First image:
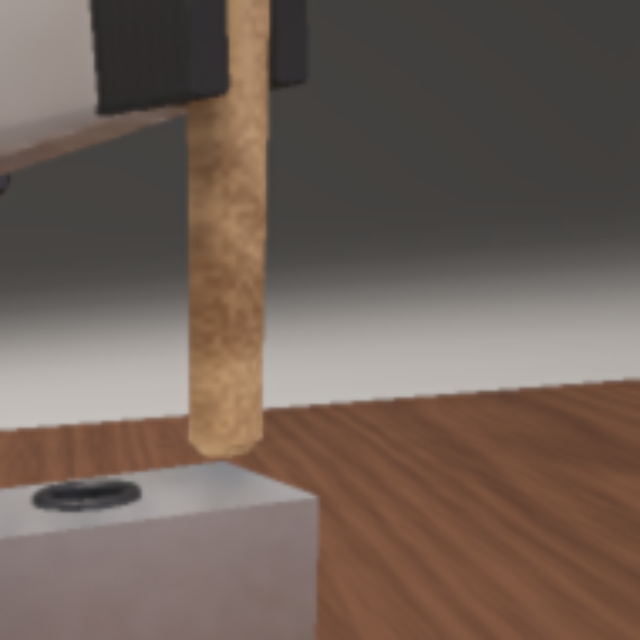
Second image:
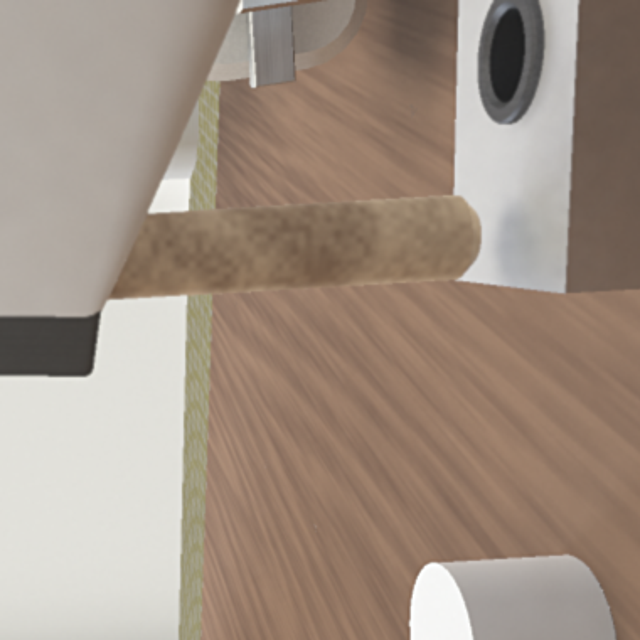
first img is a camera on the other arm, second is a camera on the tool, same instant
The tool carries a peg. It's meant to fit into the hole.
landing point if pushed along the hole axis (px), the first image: (225, 473)
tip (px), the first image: (225, 451)
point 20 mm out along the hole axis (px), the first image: (80, 360)
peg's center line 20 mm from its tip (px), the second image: (324, 245)

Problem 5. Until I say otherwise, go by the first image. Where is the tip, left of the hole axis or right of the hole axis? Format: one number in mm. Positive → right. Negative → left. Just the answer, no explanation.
21.9

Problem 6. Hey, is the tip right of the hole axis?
yes

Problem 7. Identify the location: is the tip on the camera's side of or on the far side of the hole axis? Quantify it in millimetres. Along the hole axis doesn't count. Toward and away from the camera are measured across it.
7.3 mm to the far side

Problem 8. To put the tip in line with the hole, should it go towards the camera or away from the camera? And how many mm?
7.3 mm towards

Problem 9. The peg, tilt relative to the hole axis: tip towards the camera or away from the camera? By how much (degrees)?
0°
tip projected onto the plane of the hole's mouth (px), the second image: (495, 235)
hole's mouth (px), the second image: (502, 55)
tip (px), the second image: (471, 236)
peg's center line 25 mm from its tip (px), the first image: (226, 287)
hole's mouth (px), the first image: (86, 490)

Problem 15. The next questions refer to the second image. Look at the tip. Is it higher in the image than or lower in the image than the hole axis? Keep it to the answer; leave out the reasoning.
lower
